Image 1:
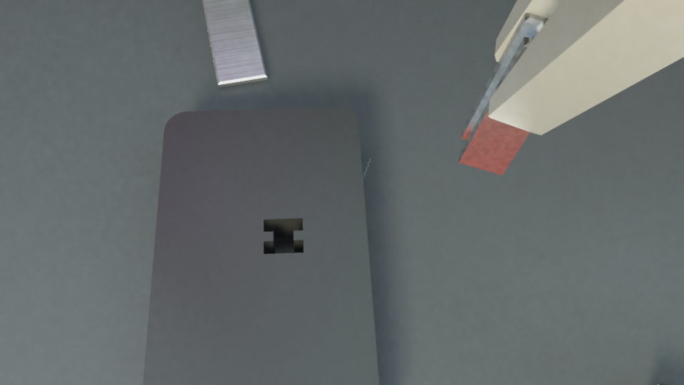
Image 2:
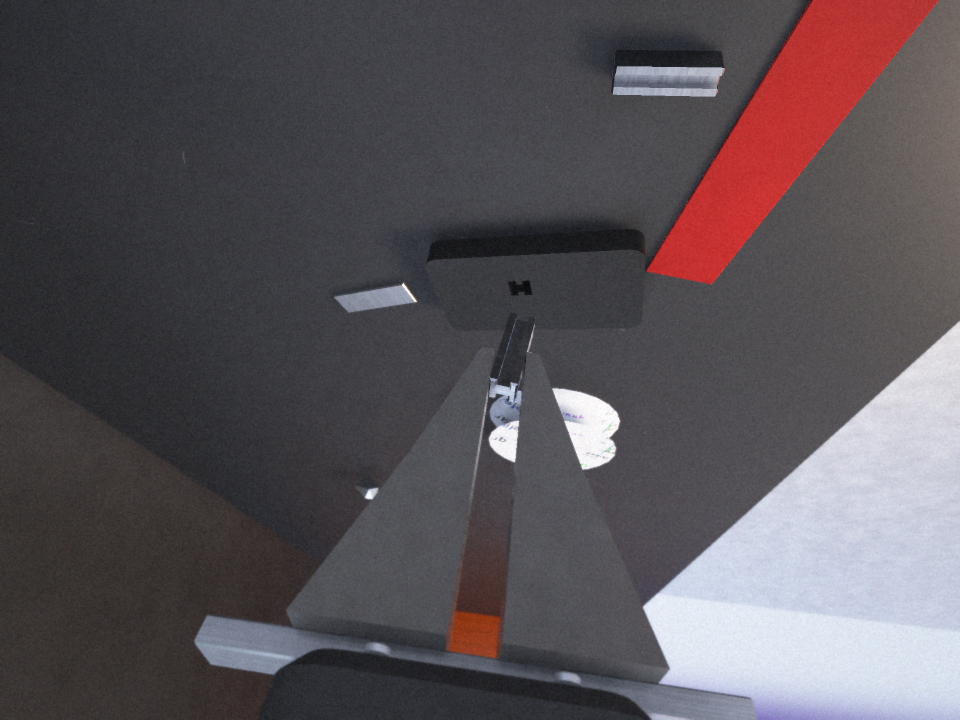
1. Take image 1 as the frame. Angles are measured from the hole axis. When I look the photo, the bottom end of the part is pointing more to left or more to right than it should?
left
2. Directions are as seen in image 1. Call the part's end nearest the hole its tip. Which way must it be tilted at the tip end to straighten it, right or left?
right
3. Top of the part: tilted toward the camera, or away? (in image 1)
Away
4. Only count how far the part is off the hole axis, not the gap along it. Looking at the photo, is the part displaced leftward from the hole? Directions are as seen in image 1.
No
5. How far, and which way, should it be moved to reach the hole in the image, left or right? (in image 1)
42.9 mm left
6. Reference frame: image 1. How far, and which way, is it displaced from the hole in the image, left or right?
42.9 mm right
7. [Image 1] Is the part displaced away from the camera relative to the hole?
No
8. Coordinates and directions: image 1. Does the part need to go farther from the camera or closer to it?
Farther from the camera, by 5.6 mm.
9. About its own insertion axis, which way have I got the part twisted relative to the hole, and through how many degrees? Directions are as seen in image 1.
Clockwise, through 13 degrees.
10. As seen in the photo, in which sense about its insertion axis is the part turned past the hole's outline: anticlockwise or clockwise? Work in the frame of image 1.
clockwise
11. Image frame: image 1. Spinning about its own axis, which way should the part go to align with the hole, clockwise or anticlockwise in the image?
It should go anticlockwise.
